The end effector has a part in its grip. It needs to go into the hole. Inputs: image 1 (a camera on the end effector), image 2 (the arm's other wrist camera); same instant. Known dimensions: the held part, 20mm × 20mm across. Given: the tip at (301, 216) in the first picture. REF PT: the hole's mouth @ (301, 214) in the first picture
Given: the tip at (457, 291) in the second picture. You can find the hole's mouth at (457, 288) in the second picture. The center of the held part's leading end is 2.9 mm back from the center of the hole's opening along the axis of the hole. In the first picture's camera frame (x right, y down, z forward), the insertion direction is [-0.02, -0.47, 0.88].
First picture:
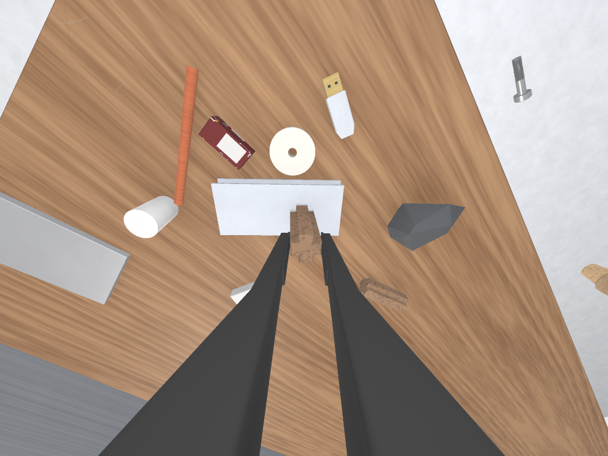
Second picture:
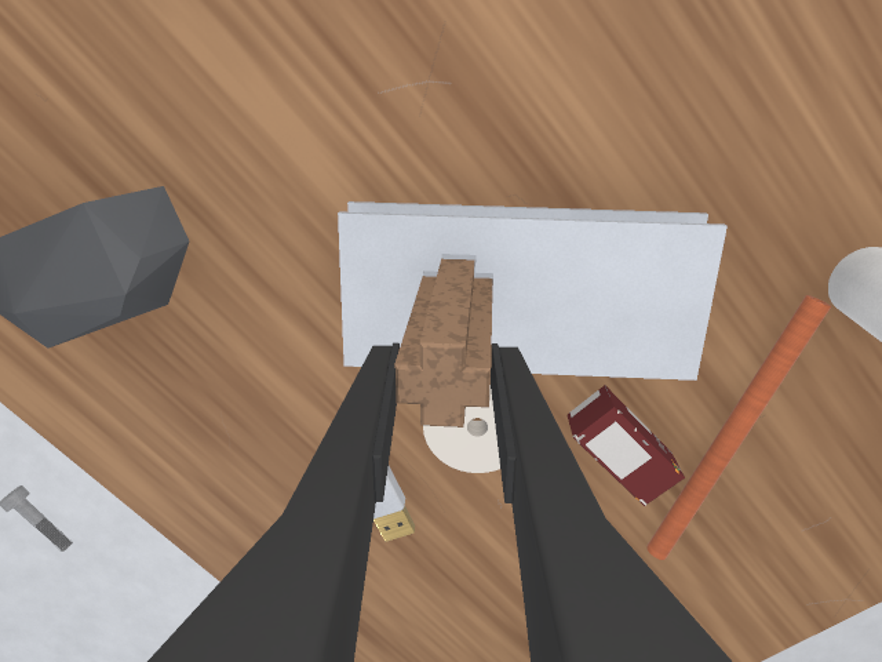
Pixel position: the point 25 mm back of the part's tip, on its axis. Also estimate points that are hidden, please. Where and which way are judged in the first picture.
(303, 228)
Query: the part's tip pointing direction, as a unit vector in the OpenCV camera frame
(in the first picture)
[-0.06, -0.43, 0.90]
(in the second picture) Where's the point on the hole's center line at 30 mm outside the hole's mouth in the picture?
(455, 326)
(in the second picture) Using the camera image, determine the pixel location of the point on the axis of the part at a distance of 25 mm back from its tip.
(451, 327)
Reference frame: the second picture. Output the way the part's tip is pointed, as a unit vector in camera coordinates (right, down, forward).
[0.08, -0.42, 0.90]
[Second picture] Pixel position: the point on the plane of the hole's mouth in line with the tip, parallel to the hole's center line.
(457, 288)
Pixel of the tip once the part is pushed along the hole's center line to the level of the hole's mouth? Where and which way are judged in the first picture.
(301, 214)
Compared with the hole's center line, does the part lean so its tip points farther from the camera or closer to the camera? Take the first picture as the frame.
Farther
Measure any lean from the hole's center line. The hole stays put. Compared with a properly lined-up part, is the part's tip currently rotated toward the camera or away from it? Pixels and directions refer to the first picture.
The tip is rotated 2° away from the camera.
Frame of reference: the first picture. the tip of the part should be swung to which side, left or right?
right
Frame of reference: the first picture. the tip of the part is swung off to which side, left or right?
left
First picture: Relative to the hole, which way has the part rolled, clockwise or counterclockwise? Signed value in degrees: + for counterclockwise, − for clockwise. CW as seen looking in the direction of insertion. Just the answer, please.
+1
